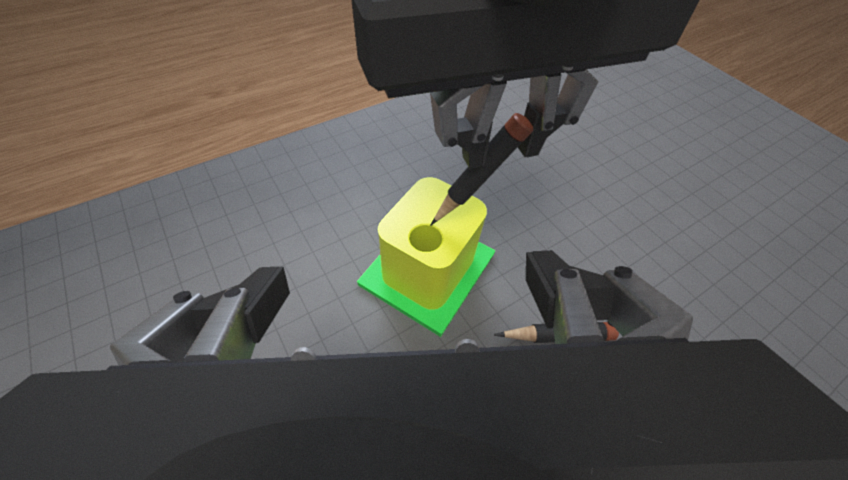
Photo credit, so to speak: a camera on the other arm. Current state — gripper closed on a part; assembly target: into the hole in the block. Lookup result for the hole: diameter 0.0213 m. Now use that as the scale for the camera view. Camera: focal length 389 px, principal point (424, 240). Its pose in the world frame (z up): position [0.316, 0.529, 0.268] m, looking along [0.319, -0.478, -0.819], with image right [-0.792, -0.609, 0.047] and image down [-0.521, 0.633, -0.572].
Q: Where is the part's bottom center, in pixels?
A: (430, 225)
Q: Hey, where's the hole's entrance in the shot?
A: (425, 237)
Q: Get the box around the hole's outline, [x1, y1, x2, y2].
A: [409, 224, 442, 251]
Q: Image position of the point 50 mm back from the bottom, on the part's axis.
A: (478, 172)
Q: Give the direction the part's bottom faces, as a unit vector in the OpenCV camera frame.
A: [-0.54, 0.58, 0.61]
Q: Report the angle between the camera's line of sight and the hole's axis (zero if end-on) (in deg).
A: 35°
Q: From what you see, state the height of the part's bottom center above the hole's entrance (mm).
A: 0 mm
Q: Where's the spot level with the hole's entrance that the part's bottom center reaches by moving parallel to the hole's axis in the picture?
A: (430, 225)
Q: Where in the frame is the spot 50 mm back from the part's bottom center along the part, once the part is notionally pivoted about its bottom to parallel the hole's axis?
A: (436, 169)
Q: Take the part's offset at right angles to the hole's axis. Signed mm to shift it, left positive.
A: 2 mm
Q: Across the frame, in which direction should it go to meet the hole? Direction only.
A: left
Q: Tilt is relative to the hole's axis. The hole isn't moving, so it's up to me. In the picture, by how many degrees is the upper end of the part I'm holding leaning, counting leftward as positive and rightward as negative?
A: -29°
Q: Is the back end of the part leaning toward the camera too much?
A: No
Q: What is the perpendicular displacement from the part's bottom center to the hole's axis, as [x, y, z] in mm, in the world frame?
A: [-3.4, 9.6, 0.0]
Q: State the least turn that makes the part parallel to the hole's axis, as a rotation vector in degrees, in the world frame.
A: [-24, 19, 0]
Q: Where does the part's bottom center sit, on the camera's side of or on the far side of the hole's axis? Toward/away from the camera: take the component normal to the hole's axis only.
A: far side
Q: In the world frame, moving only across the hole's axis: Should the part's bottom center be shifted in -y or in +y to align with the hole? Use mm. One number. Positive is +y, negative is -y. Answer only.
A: +10
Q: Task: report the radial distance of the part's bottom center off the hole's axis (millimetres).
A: 10 mm
